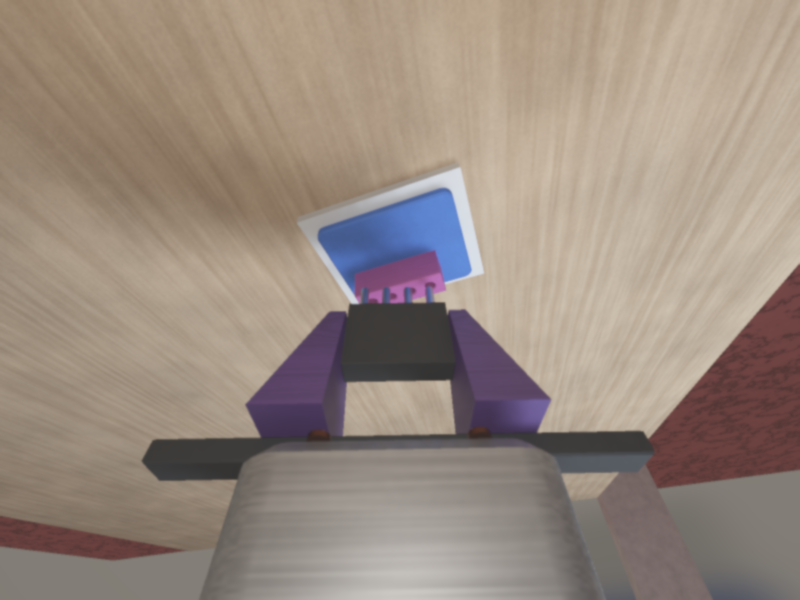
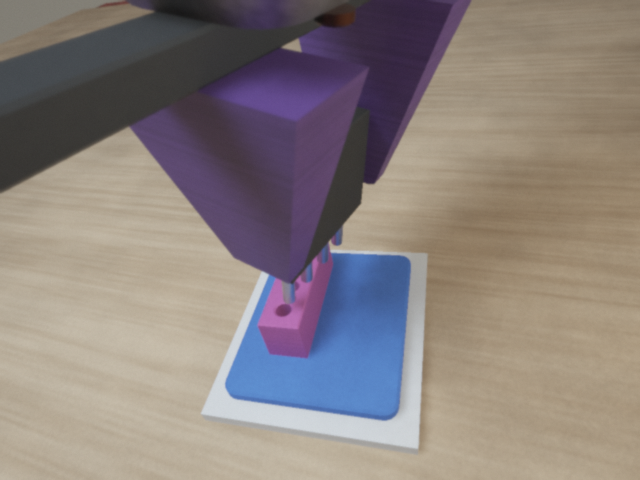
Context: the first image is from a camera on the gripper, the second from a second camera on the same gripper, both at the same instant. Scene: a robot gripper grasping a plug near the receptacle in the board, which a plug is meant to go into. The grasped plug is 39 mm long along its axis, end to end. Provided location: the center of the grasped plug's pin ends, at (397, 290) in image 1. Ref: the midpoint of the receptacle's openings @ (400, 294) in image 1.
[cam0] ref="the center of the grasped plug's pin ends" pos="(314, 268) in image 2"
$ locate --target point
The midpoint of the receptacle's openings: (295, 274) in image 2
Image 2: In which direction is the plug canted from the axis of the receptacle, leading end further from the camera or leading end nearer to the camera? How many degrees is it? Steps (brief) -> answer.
Leading end at (314, 268)
10 mm back along its center line: (314, 241)
If it were straight, that would be at (308, 240)
The difference has a component of 1.6 px nearer to the camera
At about 2.62 px/mm, that's 1.6 / 2.62 = 0.6 mm
Its back end leans asin(0.6 / 10) = 3° that way, so its leading end points further from the camera
Answer: Further, 3°
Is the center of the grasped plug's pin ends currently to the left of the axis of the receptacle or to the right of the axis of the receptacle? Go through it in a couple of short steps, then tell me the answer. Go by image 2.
Leading end at (314, 268), receptacle at (295, 274)
Gap along the axis ≈ 3.1 mm
Pushed straight in, it lands at (316, 276)
Its miss has a component of 20.1 px to the right
Scale that way ≈ 3.67 px/mm
Offset = 20.1 / 3.67 = 5.5 mm
Answer: Right
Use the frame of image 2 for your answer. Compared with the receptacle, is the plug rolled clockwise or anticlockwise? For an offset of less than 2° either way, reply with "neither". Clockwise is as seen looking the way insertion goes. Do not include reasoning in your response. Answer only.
Clockwise
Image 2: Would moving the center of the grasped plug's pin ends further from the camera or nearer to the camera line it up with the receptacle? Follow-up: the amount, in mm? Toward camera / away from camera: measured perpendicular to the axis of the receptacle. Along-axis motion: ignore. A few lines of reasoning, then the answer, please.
Image 2: leading end at (314, 268), receptacle at (295, 274)
Image 1: leading end at (397, 290), receptacle at (400, 294)
Let g be the gap along the axis, d the offset away from image 2's camera, and s the offset to the right in image 2
s ≈ 5.5 mm
In image 2 it looks 0.0 mm out along the axis: 0.71 g + 0.7 d - 0.02 s = 0.0
In image 1 it looks -1.2 mm across the axis (right is positive): -0.78 d - 0.63 s = -1.2
Solving: g = 3.0 mm, d = -2.9 mm
Answer: Further, 2.9 mm
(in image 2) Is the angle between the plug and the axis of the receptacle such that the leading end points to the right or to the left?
Left
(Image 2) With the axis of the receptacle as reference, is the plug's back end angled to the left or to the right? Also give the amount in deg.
Right, 9°
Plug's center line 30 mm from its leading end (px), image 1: (398, 349)
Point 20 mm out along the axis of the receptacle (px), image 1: (405, 335)
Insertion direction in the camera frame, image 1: [-0.08, -0.75, 0.66]
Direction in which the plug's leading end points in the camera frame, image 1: [-0.02, -0.64, 0.77]
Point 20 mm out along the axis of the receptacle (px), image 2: (279, 218)
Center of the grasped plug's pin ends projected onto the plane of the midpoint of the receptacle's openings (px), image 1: (396, 284)
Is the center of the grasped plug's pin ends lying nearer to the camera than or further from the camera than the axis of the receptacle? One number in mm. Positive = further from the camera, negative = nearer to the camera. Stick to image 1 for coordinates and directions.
-6.1
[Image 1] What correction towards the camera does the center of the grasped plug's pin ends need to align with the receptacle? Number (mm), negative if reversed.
-6.1
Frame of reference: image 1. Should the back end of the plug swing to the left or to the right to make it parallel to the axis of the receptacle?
Right
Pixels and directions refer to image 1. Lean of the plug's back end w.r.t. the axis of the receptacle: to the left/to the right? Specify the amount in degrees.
Left, 3°
